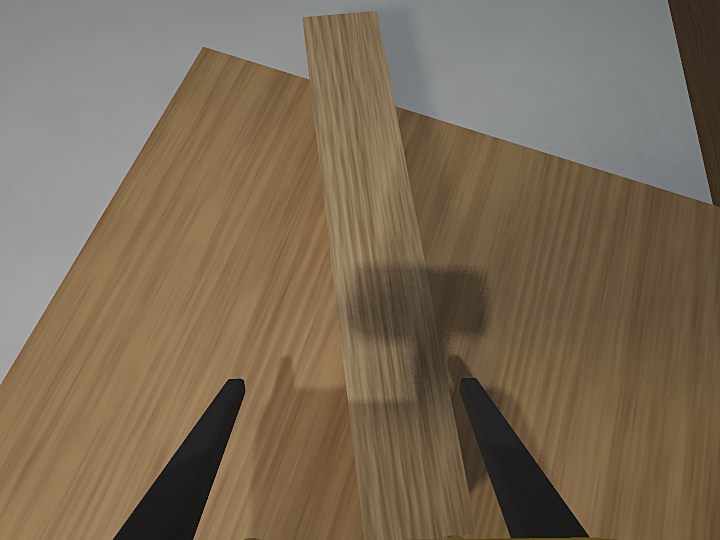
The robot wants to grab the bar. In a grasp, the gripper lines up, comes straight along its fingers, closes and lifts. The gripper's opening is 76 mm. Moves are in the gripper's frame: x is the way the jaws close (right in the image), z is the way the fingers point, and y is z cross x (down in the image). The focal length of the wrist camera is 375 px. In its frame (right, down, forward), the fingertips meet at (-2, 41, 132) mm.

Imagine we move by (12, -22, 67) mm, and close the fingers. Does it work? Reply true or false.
true
